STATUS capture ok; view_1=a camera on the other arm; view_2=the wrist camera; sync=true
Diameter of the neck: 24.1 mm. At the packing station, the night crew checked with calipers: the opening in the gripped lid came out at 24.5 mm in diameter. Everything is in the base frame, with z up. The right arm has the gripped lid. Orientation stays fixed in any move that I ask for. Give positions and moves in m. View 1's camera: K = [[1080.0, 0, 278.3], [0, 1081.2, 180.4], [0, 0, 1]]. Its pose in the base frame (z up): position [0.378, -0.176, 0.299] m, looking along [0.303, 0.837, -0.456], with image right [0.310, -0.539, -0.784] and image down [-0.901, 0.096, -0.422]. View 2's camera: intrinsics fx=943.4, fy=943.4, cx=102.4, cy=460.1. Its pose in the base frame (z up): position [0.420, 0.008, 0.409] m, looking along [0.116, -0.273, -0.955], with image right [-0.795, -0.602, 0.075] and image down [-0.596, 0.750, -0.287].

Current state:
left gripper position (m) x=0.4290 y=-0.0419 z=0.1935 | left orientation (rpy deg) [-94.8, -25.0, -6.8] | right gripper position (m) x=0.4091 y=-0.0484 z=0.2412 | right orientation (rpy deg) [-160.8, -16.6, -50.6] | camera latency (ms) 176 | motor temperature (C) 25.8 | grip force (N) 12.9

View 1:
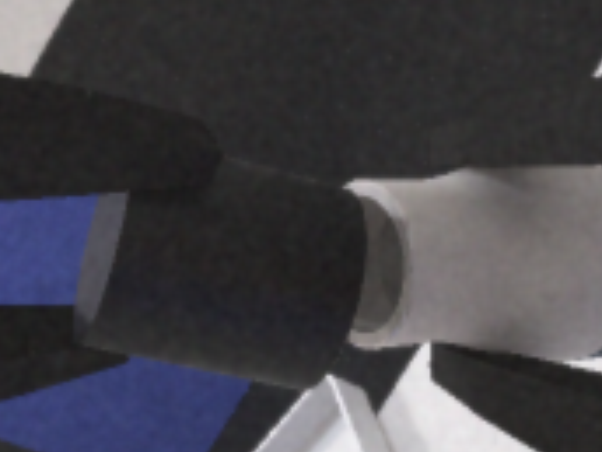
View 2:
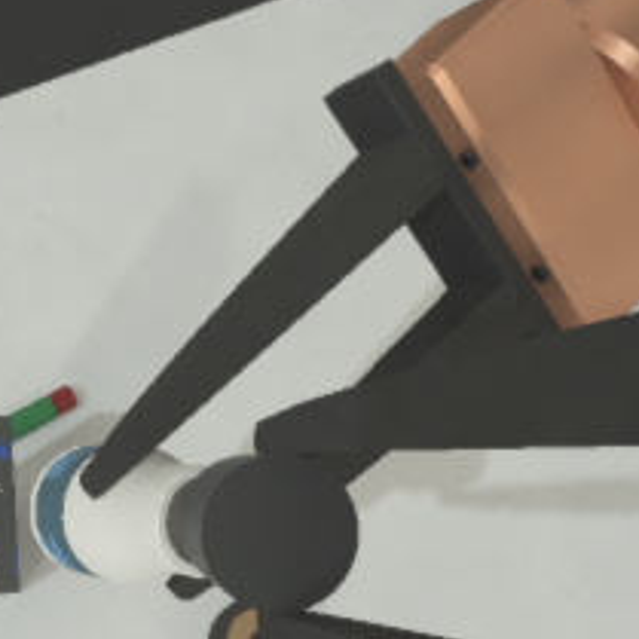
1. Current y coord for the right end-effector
-0.0484 m
